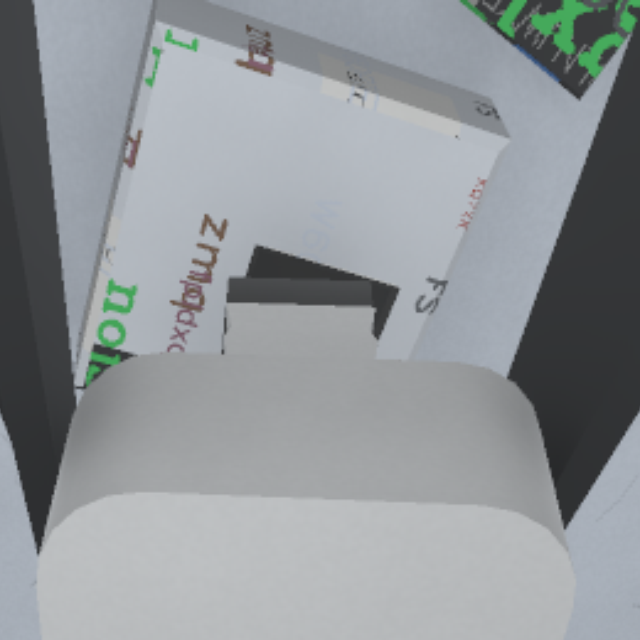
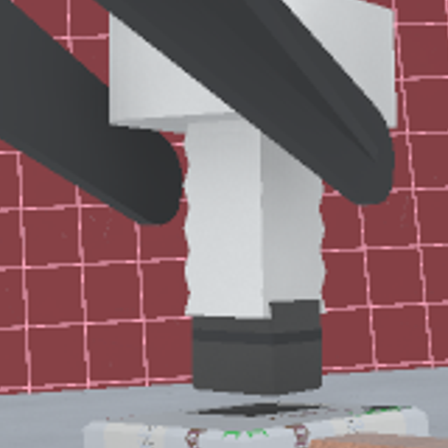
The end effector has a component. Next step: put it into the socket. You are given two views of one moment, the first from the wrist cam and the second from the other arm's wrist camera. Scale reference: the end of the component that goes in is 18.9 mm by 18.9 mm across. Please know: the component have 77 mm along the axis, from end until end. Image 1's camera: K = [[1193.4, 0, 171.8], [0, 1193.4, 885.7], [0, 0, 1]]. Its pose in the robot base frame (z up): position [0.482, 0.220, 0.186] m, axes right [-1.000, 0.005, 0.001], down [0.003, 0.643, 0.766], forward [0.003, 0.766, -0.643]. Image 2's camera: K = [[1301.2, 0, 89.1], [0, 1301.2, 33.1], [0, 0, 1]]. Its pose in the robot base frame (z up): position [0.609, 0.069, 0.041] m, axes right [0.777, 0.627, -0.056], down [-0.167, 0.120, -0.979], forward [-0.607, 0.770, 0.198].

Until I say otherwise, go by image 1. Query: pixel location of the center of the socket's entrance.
(301,340)

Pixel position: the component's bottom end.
(294,345)

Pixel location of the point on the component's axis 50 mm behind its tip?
(291,558)

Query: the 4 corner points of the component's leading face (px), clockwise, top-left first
(232,277), (366,281), (351,408), (227,404)

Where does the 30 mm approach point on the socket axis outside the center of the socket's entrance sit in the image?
(318,452)

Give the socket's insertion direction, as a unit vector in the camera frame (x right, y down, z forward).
[0.00, -0.77, 0.64]

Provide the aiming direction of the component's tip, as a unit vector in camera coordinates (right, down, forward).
[0.07, -0.77, 0.64]

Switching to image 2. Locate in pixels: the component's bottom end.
(257,389)

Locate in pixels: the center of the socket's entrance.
(256,409)

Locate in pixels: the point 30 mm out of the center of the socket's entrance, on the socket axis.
(244,258)

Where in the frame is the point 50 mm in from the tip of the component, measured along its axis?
(253,140)

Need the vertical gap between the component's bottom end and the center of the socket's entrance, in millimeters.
4.1 mm

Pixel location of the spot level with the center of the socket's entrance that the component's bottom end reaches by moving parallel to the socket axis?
(259,410)

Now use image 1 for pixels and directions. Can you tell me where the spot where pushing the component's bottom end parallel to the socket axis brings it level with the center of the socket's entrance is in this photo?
(292,331)

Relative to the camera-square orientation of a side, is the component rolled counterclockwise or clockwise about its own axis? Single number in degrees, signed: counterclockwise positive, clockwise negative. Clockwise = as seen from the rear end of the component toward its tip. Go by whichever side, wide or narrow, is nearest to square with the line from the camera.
-4

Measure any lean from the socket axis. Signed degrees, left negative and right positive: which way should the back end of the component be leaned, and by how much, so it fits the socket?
+4°

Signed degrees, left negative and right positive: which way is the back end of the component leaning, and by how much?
-4°

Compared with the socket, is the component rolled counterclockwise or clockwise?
counterclockwise

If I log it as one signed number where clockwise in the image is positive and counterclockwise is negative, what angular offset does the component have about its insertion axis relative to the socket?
-16°

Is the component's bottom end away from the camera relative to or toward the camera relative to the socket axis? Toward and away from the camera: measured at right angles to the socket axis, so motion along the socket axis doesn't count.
toward

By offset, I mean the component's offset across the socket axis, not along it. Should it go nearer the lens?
No

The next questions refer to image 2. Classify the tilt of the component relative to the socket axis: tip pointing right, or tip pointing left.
left

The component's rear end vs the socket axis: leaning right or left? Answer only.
right

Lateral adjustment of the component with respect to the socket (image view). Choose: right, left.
Left
